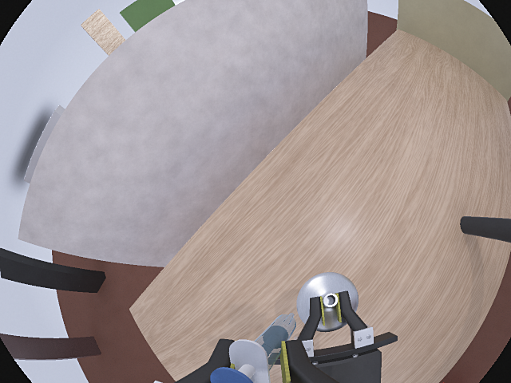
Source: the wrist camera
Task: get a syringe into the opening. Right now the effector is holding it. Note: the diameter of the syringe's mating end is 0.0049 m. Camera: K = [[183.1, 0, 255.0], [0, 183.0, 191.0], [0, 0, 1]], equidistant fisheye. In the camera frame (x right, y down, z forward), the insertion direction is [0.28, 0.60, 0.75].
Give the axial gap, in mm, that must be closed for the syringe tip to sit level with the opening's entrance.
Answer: Unclear from nearly end-on: roughly 0 to 17 mm. A side view would help.
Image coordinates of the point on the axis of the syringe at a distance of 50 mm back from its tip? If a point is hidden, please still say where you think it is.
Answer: (272, 341)
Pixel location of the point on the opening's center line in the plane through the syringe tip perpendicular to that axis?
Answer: (331, 299)
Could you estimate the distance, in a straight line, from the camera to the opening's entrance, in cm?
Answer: 16.6 cm
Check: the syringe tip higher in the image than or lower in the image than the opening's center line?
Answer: Lower
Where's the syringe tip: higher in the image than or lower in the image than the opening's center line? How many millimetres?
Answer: Lower, 8.6 mm
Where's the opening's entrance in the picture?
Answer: (330, 300)
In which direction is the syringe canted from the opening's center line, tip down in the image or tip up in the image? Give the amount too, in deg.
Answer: Up, 18.7°
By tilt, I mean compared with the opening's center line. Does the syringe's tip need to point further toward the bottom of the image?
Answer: Yes
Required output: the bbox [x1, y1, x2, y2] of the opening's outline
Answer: [325, 295, 335, 305]
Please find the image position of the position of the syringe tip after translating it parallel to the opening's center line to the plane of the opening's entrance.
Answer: (292, 314)
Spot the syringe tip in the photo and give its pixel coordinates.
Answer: (291, 314)
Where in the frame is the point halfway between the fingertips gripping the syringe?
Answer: (260, 348)
